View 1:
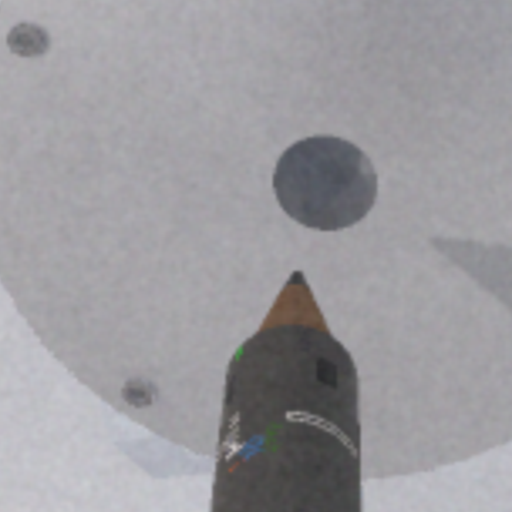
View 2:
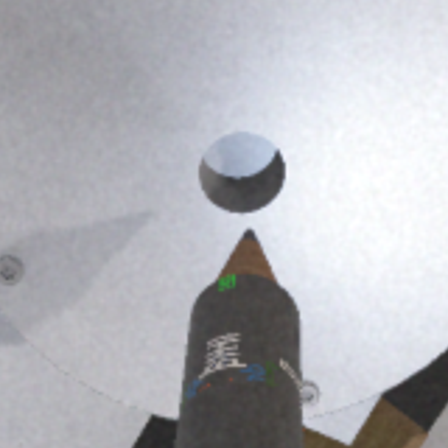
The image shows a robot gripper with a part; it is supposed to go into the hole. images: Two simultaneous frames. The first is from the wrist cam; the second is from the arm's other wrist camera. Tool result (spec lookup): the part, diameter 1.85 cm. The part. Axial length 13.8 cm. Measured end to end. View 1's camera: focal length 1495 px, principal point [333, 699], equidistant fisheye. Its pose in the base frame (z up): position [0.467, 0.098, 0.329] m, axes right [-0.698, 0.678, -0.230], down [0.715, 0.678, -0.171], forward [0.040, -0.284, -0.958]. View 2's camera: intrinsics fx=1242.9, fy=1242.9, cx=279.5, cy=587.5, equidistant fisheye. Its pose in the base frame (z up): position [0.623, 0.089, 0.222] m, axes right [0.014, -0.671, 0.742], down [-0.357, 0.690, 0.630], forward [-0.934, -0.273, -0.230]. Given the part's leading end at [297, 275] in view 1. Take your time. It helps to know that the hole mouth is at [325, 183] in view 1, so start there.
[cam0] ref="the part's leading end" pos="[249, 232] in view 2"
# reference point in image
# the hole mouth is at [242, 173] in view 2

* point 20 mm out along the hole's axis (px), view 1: [311, 228]
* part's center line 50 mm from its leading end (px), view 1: [289, 441]
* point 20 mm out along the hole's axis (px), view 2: [246, 202]
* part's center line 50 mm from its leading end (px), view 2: [242, 371]
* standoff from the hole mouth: 38.0 mm
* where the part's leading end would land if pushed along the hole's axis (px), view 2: [241, 172]
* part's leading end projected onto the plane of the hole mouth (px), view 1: [325, 184]
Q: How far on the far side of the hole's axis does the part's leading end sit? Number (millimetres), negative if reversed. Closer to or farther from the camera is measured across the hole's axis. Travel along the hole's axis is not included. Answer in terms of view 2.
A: -0.1
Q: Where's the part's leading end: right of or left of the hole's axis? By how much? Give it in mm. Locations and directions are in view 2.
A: left, 0.1 mm
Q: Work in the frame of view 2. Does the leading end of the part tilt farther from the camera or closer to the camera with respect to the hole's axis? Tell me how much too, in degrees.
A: closer, 4.9°
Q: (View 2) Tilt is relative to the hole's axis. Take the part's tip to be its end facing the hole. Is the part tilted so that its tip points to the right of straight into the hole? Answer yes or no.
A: yes
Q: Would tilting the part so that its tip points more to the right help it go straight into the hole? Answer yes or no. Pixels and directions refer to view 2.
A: no
